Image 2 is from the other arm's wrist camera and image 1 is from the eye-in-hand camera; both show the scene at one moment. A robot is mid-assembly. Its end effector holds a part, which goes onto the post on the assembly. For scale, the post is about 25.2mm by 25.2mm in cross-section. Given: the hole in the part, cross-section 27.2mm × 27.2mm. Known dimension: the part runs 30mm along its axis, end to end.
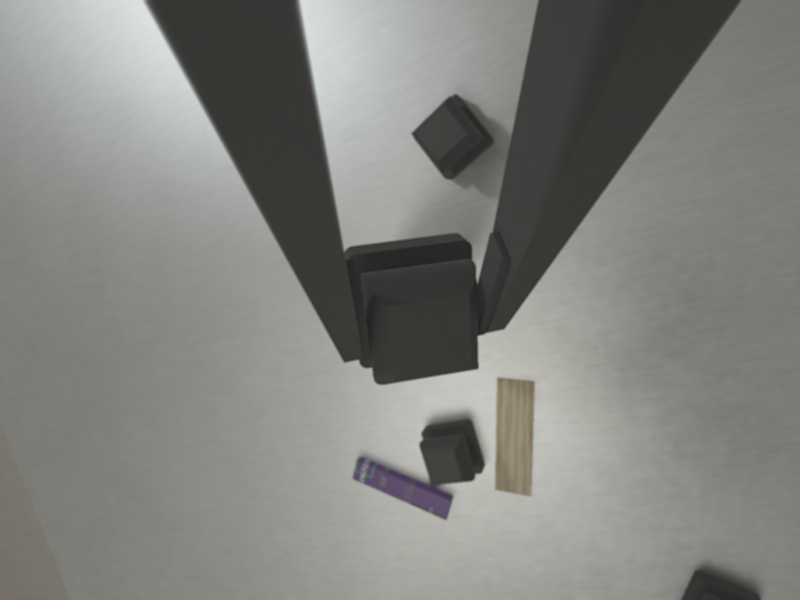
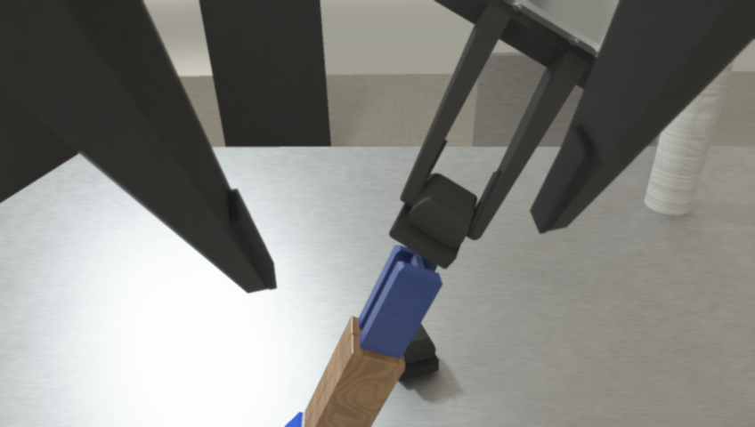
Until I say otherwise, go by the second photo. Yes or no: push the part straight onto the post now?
No. Tilt the part's tail end 8° left and 20° away from the camera, pivoting on its leading end. Roll it 17° counterclockwise, as seen from its tail end. Move the part 4.2 mm right and 3.2 mm towards the camera. Then push it straight on.

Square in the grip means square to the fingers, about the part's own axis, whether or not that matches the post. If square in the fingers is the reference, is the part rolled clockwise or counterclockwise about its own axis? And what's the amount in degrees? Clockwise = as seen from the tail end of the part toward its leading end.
clockwise, 3°
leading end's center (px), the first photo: (408, 295)
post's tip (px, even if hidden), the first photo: (419, 303)
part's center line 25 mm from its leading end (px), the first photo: (426, 330)
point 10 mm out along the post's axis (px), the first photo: (421, 304)
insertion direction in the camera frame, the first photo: [-0.02, -0.04, 1.00]
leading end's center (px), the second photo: (426, 231)
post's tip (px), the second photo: (419, 261)
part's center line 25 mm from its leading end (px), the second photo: (449, 202)
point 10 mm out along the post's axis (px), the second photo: (427, 246)
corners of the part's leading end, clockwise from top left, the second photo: (408, 194), (461, 226), (446, 271), (387, 235)
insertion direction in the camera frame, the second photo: [-0.39, 0.83, 0.41]
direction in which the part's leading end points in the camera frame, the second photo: [-0.39, 0.59, 0.70]
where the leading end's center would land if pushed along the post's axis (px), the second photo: (413, 255)
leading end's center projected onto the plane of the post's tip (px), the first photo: (406, 294)

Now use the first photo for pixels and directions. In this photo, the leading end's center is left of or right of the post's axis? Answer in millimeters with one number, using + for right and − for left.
-4.3

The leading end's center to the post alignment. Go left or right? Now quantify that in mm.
right, 4.3 mm
